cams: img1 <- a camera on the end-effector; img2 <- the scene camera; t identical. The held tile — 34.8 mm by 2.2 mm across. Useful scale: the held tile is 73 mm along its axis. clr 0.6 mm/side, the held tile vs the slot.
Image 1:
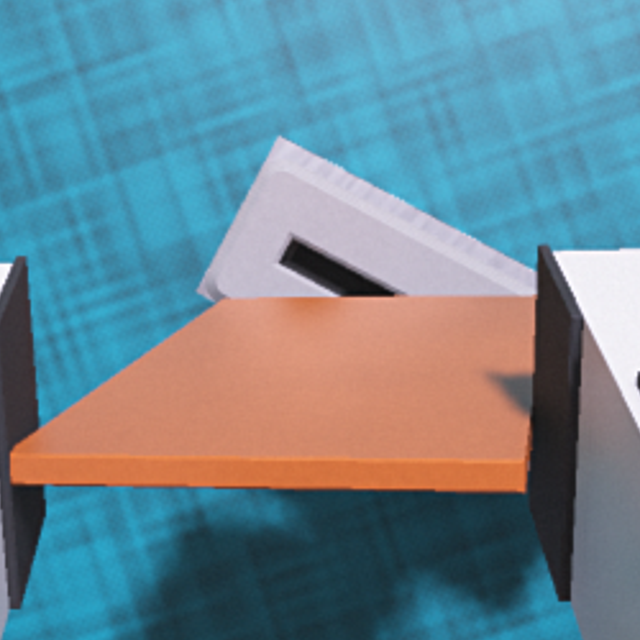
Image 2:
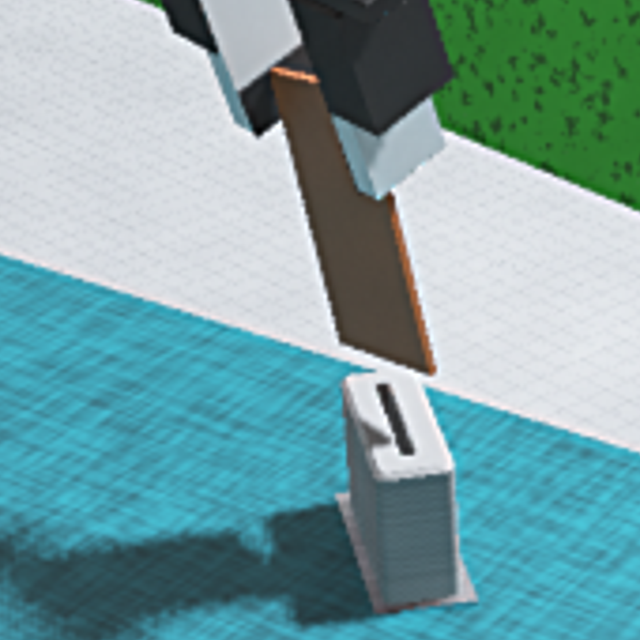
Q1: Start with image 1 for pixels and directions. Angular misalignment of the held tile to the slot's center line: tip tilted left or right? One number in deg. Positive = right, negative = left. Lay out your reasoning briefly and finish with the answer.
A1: Tip at [382, 306]
50 mm back along its center line: [310, 401]
If it were straight, that would be at [385, 333]
The difference has a component of 75.2 px left
At about 12.75 px/mm, that's 75.2 / 12.75 = 5.9 mm
Its back end leans asin(5.9 / 50) = 7° that way, so its tip points right
Answer: 7

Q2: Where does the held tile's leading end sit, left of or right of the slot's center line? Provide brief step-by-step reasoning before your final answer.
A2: Tip at [382, 306], slot at [421, 323]
Gap along the axis ≈ 13.3 mm
Pushed straight in, it lands at [382, 301]
Its miss has a component of 39.4 px left
Scale that way ≈ 8.67 px/mm
Offset = 39.4 / 8.67 = 4.5 mm
Answer: left

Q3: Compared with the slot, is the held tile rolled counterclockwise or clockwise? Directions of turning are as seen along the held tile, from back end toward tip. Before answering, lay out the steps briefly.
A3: Across its tip, its midline runs from [225, 307] to [546, 304]
Matched to the slot, that would run from [242, 230] to [526, 383]
So it's rolled about 29° counterclockwise
Answer: counterclockwise

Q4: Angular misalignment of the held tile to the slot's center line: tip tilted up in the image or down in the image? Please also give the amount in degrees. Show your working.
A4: Tip at [382, 306]
50 mm back along its center line: [310, 401]
If it were straight, that would be at [385, 333]
The difference has a component of 69.3 px down in the image
At about 12.68 px/mm, that's 69.3 / 12.68 = 5.5 mm
Its back end leans asin(5.5 / 50) = 6° that way, so its tip points up in the image
Answer: up, 6 deg

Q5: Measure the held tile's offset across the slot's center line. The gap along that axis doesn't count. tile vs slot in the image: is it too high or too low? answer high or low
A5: high

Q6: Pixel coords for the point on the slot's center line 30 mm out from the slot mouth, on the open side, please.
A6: [430, 339]

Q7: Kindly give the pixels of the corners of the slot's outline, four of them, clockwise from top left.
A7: [291, 237], [567, 384], [552, 410], [277, 263]

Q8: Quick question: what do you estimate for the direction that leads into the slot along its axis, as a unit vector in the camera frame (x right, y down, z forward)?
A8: [0.10, -0.03, 0.99]

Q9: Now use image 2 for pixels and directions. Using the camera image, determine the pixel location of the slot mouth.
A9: [394, 417]

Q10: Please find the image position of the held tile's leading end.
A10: [387, 358]

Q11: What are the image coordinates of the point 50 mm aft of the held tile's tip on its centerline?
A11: [340, 170]

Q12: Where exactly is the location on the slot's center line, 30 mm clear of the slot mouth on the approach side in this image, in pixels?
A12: [386, 306]

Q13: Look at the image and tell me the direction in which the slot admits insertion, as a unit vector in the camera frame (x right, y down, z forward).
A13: [0.10, 0.89, 0.44]

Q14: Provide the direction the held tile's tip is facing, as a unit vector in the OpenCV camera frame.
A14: [0.25, 0.88, 0.39]

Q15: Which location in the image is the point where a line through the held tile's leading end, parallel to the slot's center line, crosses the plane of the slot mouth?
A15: [390, 406]

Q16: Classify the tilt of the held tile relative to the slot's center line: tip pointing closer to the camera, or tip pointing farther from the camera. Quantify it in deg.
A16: closer, 2 deg
